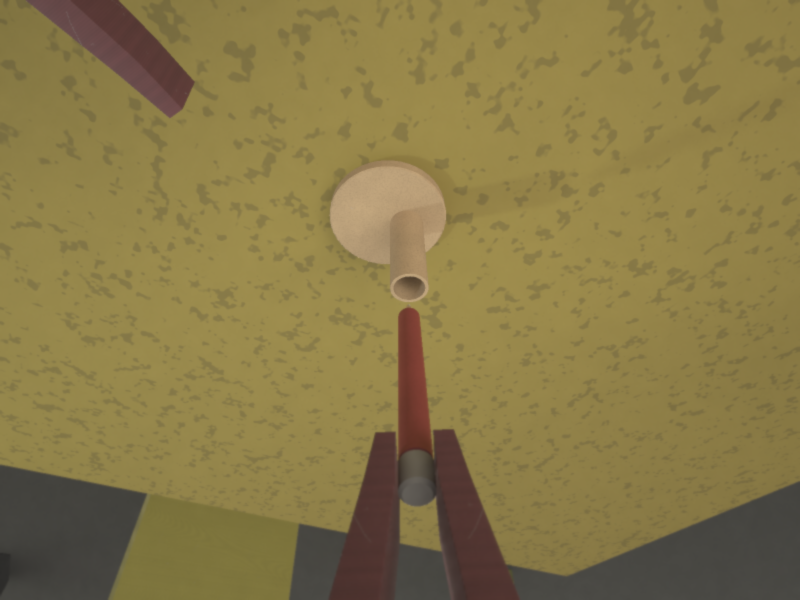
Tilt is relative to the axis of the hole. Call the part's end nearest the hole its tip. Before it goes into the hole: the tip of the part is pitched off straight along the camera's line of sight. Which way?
Away from the lens
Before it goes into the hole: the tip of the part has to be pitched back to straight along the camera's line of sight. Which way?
Toward the lens
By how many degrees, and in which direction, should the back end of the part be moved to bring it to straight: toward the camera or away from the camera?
21°, away from the camera
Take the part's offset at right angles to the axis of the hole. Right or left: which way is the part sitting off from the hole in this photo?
left
